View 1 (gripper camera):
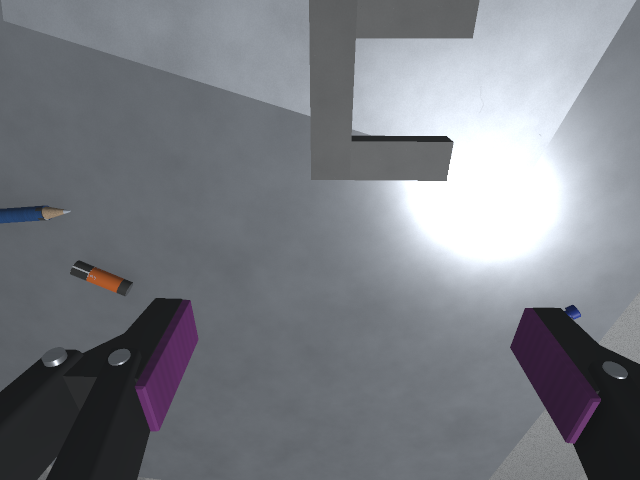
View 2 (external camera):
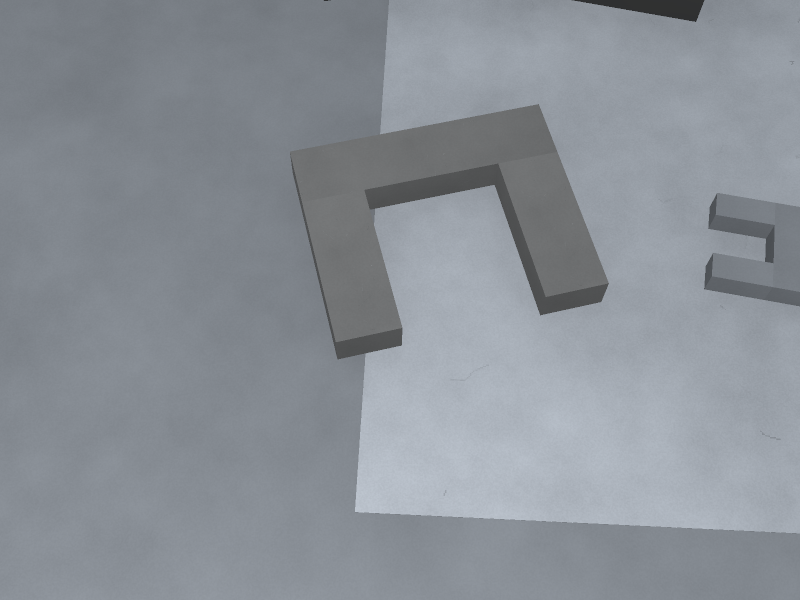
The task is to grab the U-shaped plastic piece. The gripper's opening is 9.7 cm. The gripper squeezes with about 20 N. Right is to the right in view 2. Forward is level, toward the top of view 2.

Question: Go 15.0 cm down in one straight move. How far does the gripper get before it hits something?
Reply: All the way
